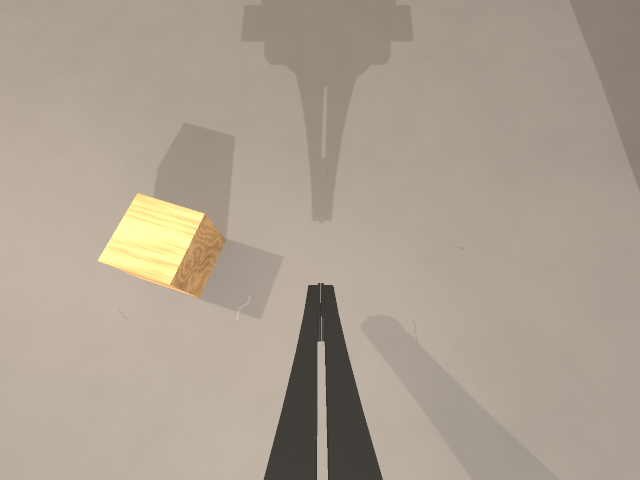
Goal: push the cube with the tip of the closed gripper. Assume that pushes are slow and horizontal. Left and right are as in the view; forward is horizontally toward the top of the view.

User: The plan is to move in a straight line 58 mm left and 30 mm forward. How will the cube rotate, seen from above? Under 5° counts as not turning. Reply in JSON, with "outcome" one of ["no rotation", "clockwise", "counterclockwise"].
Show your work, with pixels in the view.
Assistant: The push goes from (320, 292) to (175, 218).
In the view, it goes mostly left.
The center of mass is at (170, 248). Projected to the push's height, it's at (159, 241).
The push's line passes above the center of mass.
Pushing left, above the center of mass, turns it counterclockwise.
Answer: {"outcome": "counterclockwise"}

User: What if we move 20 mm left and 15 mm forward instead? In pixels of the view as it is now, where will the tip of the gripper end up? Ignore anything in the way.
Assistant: (267, 252)
